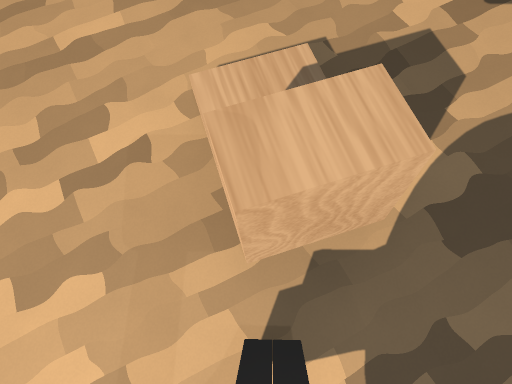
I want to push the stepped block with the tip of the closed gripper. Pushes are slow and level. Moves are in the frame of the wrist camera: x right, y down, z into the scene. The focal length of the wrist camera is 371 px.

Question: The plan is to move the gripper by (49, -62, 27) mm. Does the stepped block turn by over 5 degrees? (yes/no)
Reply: yes
